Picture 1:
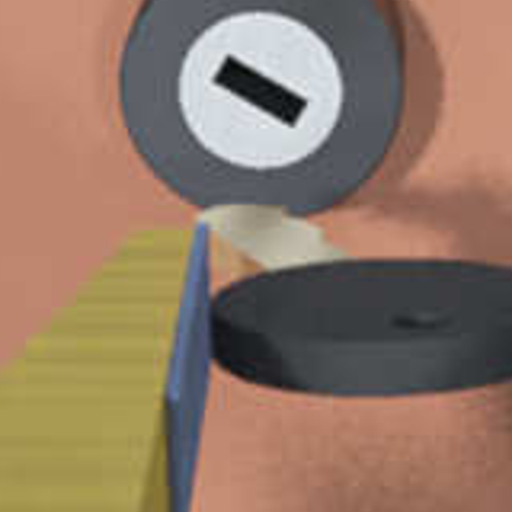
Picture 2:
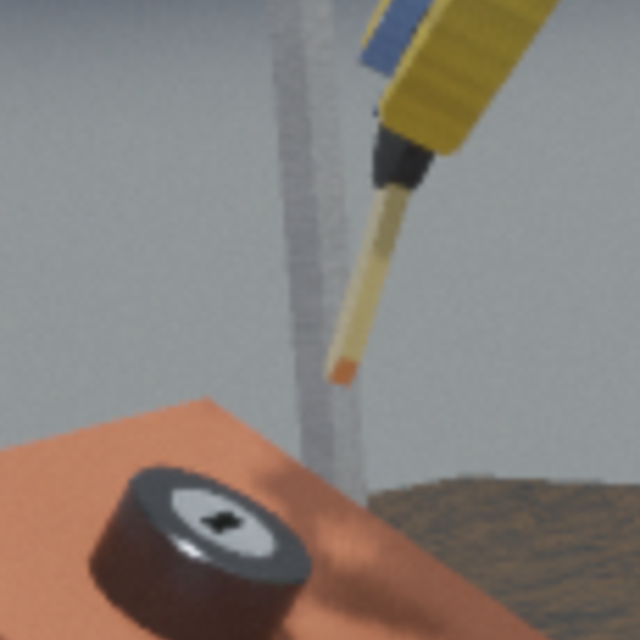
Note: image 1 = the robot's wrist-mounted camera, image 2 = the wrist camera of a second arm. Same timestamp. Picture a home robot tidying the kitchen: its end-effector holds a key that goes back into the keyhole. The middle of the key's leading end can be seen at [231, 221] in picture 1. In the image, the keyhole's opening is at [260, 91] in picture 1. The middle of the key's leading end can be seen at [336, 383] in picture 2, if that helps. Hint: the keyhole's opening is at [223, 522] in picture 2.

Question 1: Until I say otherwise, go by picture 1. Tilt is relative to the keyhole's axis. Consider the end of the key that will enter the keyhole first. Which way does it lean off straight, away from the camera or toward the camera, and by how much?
Away from the camera, 13°
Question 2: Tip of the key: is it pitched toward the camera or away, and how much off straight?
Away, 13°
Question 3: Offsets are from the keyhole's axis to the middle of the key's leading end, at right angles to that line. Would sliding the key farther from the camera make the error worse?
Yes
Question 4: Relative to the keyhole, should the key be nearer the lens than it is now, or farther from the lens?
Nearer
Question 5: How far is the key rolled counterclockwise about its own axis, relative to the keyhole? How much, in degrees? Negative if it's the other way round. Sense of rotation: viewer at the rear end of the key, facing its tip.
+31
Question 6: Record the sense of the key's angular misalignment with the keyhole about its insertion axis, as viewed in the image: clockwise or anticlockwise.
anticlockwise
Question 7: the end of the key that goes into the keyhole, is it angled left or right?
left
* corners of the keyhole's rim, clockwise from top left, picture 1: [227, 52], [310, 100], [293, 129], [210, 81]
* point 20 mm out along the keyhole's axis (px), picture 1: [243, 168]
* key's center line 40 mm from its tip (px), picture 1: [413, 342]
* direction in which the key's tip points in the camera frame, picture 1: [-0.35, -0.23, 0.91]
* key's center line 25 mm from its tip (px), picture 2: [396, 178]
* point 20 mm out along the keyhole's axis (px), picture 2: [299, 382]
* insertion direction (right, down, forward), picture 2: [-0.47, 0.82, 0.32]
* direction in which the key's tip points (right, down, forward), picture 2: [-0.28, 0.96, -0.01]
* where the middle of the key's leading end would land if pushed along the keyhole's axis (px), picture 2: [250, 537]
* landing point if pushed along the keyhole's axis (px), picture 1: [251, 131]
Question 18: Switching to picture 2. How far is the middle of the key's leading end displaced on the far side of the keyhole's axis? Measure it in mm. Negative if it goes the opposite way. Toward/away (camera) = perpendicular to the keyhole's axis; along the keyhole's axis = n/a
0.0
